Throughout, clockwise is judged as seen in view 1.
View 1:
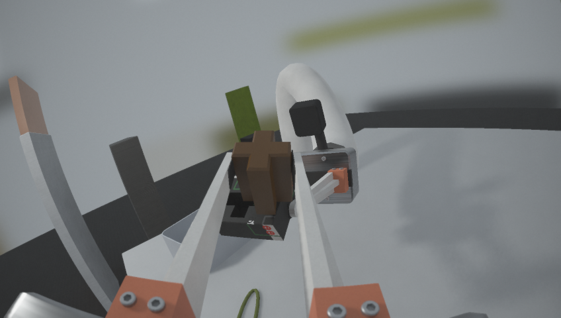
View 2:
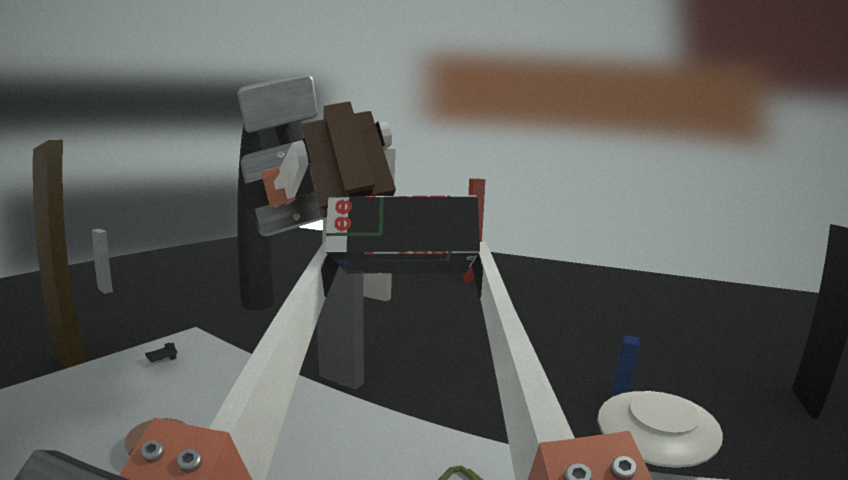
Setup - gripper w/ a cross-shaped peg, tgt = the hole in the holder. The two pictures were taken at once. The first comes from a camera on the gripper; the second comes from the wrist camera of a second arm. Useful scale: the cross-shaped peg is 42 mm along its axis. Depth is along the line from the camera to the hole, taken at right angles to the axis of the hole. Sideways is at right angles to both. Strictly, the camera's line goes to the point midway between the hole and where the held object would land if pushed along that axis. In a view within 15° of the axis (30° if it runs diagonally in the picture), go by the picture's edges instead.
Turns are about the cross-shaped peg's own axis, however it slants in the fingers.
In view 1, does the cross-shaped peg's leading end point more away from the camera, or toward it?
away

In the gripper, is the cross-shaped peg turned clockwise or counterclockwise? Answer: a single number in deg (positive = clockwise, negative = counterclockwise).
4
